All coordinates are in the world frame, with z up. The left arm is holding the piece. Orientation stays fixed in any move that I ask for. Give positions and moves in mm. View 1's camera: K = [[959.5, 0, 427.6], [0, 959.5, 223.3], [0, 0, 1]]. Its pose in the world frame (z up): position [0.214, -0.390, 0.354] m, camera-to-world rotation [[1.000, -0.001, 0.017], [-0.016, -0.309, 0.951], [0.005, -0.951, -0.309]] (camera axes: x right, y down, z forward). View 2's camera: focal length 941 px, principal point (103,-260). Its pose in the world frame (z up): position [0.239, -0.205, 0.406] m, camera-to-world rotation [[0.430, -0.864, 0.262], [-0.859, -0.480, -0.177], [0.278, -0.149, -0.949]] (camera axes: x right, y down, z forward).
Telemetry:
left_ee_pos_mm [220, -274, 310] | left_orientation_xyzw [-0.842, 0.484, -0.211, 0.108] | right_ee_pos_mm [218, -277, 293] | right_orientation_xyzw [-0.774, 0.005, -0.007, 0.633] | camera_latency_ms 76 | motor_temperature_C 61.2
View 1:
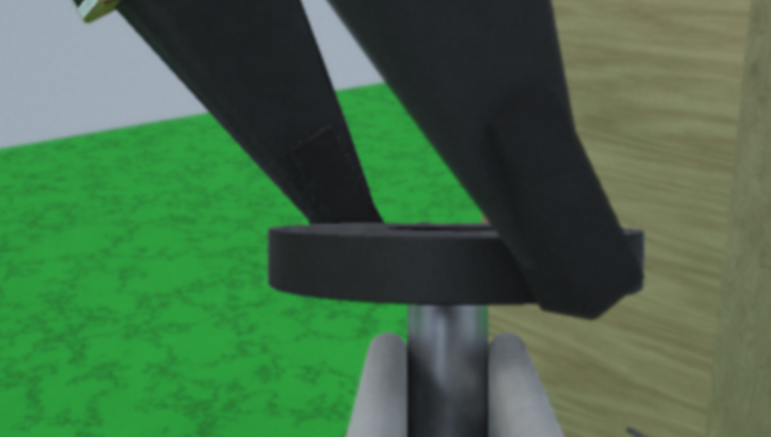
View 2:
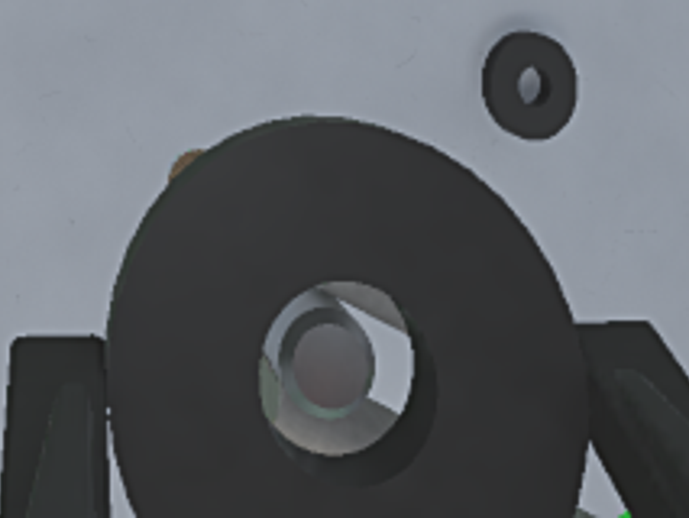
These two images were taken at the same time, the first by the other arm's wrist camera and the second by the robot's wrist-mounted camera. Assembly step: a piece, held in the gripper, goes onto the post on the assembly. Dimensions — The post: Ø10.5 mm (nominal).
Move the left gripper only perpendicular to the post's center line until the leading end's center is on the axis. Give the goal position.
[219, -275, 310]
